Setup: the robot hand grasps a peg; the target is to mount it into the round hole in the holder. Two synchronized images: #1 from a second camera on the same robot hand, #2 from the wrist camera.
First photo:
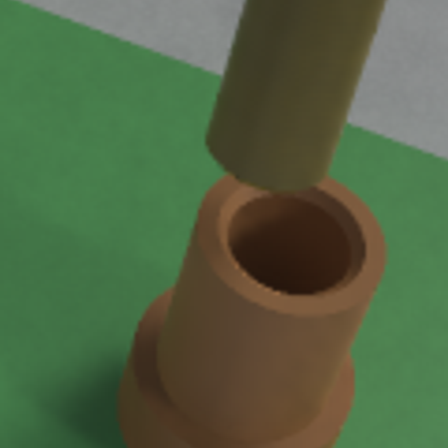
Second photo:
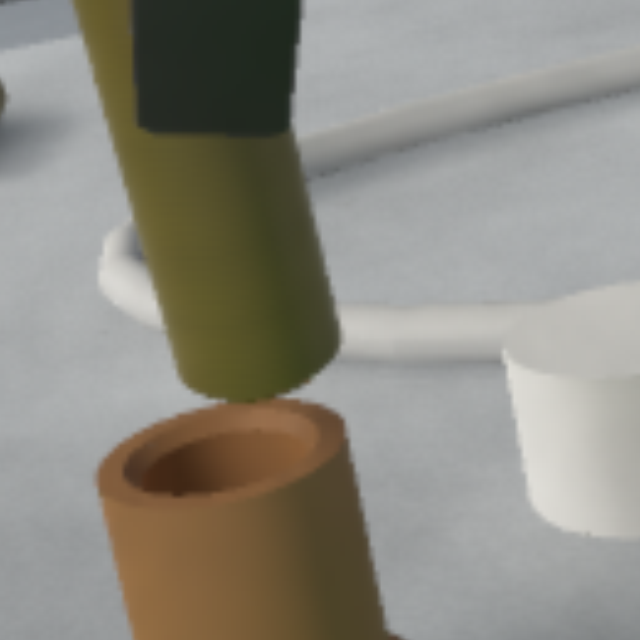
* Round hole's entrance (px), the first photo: (292, 236)
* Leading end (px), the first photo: (265, 159)
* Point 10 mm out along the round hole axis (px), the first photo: (325, 146)
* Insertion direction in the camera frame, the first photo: [-0.24, 0.74, 0.63]
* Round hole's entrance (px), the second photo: (220, 451)
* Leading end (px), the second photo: (261, 361)
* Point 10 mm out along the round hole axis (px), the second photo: (184, 289)
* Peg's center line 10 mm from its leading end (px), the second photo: (222, 209)
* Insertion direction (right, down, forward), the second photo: [0.20, 0.95, 0.24]
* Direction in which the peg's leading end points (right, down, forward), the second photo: [0.23, 0.87, 0.45]
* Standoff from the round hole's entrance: 5.6 mm
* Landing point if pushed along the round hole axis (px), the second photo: (281, 452)
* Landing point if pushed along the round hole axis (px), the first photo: (248, 209)
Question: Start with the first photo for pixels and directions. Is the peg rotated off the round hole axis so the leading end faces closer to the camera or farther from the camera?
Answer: Closer
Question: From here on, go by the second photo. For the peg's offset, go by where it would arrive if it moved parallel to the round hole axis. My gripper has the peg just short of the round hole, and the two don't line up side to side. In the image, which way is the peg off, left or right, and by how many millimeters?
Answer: Right, 3.4 mm
